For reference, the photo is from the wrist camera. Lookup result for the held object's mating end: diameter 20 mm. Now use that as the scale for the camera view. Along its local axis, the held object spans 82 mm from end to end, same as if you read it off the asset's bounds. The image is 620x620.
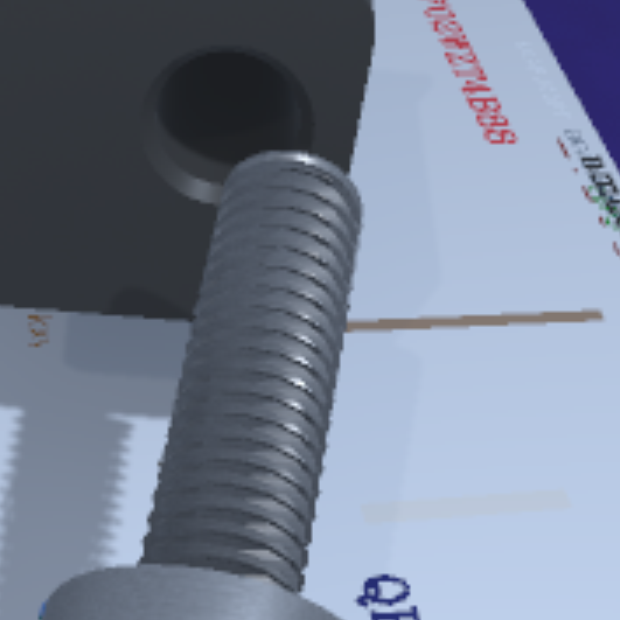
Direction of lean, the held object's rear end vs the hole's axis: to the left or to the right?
left
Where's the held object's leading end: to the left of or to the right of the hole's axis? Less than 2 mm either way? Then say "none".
right
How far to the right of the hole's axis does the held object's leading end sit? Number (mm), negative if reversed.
+8.9
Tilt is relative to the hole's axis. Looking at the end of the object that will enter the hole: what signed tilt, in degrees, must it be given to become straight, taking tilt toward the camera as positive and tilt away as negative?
-10°
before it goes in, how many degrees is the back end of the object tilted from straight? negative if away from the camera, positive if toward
-10°
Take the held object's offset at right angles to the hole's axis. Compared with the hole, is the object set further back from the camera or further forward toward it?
Further back
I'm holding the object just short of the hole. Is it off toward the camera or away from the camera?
It's off away from the camera.
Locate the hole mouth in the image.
(227, 129)
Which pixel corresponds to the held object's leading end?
(293, 202)
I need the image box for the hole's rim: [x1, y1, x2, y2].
[154, 59, 300, 193]
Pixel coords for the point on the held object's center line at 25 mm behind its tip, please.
(264, 349)
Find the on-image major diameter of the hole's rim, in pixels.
145
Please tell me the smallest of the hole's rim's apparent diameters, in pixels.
133
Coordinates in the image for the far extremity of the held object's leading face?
(294, 249)
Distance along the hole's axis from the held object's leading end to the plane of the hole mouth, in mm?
12.1 mm
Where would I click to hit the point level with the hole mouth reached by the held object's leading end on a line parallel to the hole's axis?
(290, 149)
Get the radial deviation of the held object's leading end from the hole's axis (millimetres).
9.5
